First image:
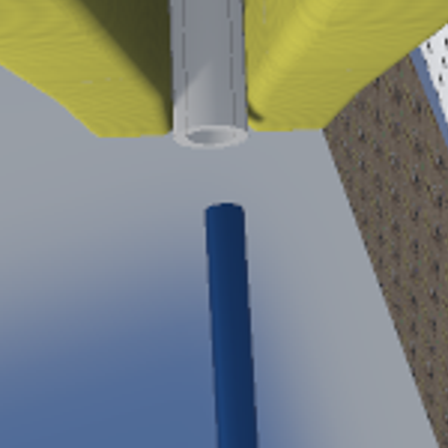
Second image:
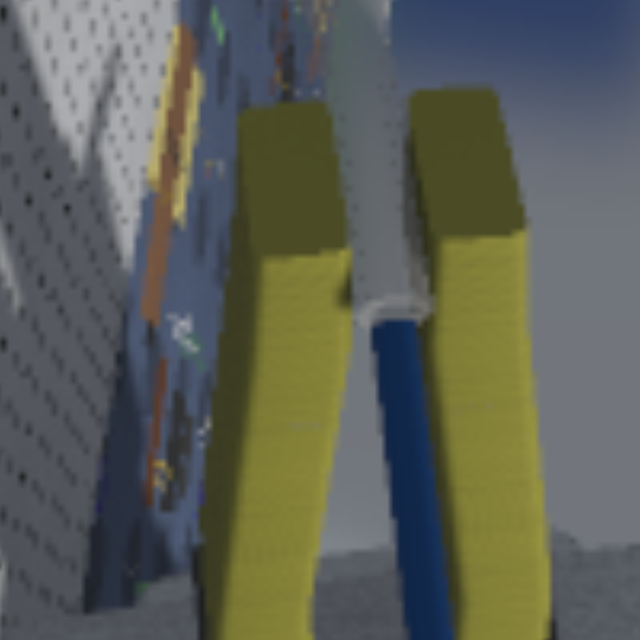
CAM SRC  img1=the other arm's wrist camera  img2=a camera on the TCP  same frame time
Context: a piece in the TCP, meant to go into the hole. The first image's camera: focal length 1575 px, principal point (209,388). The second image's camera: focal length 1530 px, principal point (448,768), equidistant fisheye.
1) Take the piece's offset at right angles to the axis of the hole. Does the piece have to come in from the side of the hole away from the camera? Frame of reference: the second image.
No

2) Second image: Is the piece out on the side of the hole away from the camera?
No

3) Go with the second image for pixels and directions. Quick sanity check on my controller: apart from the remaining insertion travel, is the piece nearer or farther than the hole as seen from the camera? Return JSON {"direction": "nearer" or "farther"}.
{"direction": "nearer"}

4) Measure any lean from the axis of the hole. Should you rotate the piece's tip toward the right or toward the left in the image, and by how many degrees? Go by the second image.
Toward the left, 2°

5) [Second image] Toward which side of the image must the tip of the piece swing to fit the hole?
Left

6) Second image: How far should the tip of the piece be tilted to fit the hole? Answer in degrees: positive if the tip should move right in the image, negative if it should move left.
-2°

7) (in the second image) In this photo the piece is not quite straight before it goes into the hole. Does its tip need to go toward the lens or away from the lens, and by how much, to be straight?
Away from the lens, 8°
